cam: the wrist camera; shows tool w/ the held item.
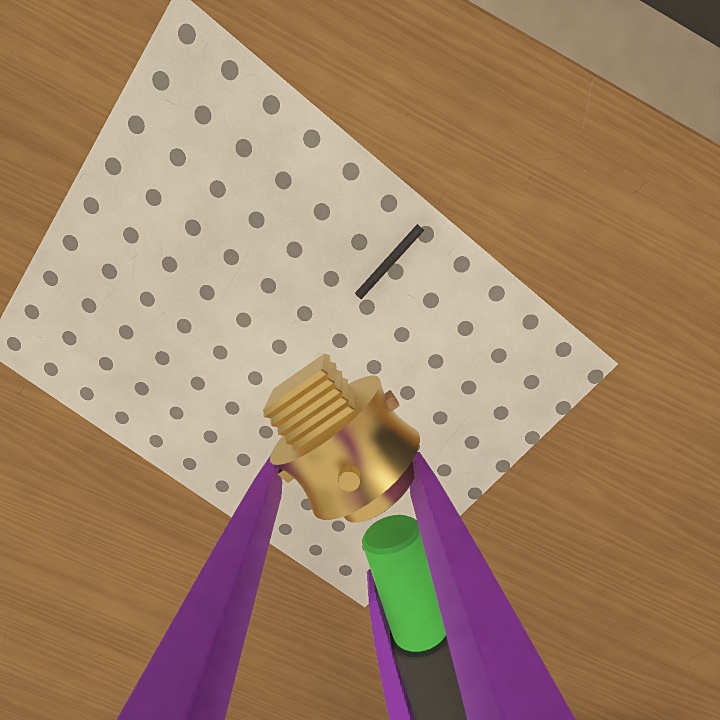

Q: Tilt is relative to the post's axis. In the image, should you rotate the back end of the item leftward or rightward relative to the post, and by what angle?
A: Rightward, 19°

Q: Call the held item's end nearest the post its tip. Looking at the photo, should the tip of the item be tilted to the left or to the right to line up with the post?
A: To the left.

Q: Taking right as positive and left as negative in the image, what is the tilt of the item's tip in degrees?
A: 19°

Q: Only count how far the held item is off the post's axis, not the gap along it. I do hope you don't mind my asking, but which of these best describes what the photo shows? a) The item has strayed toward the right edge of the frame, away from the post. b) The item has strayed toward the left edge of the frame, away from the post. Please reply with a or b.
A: a
